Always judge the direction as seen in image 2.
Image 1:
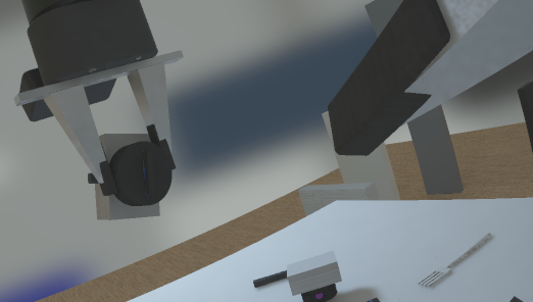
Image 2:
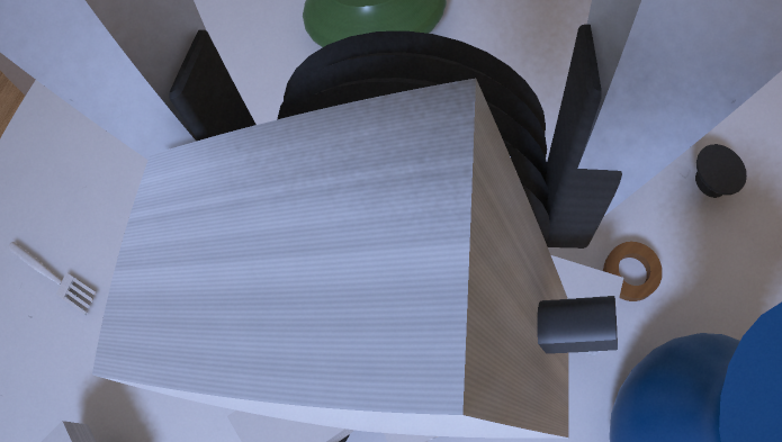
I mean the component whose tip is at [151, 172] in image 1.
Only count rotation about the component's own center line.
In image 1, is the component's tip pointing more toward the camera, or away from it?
toward

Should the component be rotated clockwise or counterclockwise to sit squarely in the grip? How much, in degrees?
clockwise, 17°

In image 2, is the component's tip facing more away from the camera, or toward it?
away
